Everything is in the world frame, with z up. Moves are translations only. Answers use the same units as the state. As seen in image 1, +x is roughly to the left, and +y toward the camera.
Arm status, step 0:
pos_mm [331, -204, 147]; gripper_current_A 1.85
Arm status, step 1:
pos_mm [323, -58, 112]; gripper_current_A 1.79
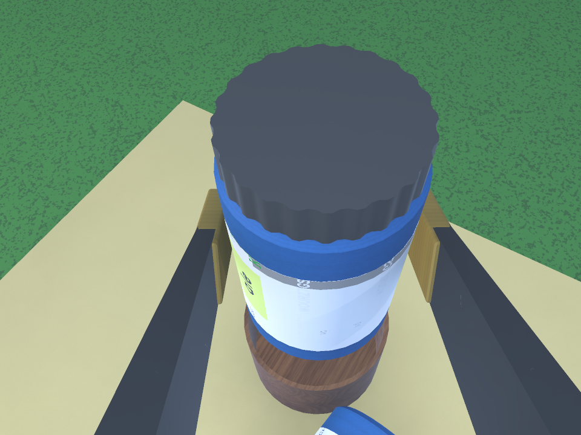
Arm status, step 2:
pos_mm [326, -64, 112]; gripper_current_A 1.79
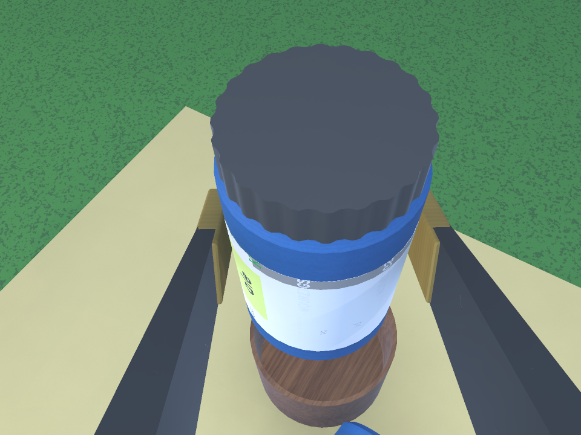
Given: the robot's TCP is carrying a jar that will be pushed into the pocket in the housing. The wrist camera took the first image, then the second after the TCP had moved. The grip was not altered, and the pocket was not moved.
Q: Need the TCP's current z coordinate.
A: 112 mm

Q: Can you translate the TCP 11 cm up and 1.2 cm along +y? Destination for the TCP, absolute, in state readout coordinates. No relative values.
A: [326, -52, 222]
